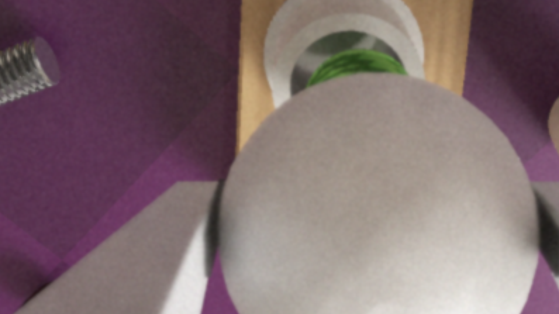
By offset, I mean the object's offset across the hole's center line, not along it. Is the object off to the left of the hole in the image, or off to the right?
It's off to the right.
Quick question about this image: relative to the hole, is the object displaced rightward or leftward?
It's displaced rightward.
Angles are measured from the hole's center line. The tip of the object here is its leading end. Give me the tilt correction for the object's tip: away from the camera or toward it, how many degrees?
Away from the camera, 4°
